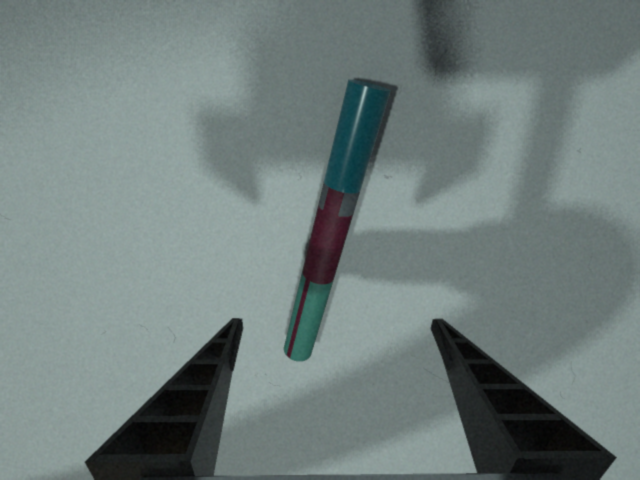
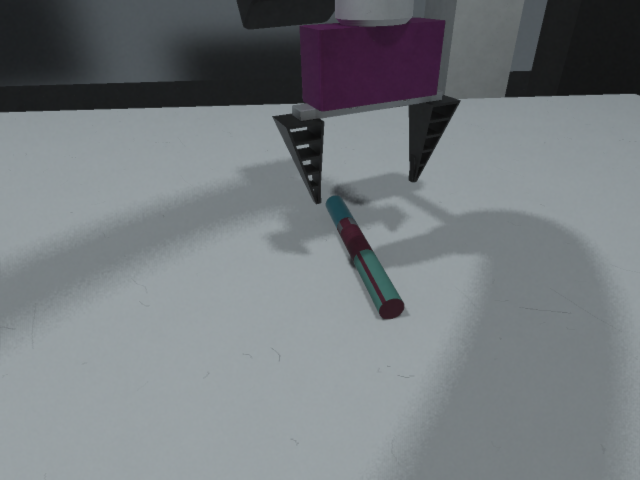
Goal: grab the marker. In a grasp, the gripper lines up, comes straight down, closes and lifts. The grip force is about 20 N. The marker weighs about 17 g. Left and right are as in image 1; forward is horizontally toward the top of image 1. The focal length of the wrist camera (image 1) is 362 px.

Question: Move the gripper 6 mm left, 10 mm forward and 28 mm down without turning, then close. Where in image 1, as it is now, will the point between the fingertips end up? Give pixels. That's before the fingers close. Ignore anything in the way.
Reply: (320, 257)

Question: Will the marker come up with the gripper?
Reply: No.
